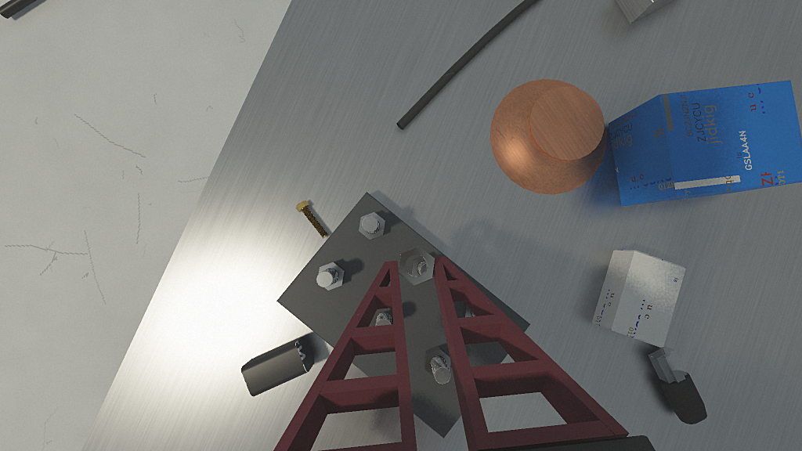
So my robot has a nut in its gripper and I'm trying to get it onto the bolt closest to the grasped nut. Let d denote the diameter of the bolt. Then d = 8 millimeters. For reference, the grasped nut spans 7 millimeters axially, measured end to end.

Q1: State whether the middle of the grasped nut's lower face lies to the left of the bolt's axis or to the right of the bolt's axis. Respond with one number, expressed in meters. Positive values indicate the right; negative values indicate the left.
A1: -0.0078
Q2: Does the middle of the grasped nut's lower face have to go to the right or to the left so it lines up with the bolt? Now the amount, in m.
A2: right, 0.0078 m
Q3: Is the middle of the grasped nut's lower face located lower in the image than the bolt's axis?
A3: no
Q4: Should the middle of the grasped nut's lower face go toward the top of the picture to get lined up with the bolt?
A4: no
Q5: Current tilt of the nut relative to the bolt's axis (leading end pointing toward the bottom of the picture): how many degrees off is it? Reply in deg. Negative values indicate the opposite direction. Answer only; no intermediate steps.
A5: 1
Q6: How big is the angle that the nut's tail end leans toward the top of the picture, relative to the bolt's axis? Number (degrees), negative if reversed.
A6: 1
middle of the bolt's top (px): [428, 271]
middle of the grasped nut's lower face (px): [415, 265]
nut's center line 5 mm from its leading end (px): [416, 265]
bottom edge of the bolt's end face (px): [428, 279]
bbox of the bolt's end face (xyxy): [420, 262, 436, 279]
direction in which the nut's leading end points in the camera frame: [0.00, 0.07, 1.00]
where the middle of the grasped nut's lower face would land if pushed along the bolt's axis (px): [411, 261]
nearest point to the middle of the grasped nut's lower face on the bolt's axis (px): [435, 276]
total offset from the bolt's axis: 0.0089 m
